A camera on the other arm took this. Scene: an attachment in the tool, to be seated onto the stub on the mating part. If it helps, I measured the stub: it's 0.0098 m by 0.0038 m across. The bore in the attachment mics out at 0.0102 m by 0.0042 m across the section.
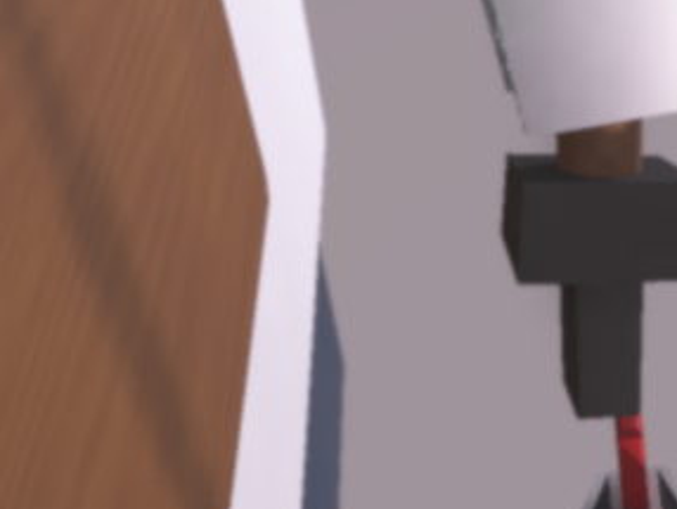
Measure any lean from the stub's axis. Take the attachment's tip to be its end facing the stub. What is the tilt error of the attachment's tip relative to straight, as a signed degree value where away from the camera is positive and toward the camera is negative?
-6°
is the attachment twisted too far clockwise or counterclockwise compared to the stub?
counterclockwise
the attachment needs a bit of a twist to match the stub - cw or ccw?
cw
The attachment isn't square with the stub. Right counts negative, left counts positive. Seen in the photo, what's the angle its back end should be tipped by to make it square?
6°
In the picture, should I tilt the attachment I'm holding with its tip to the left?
No
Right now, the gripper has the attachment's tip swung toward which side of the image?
Left
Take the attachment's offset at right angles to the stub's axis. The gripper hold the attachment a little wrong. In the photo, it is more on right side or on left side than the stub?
Left side
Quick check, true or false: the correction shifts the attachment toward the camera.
True
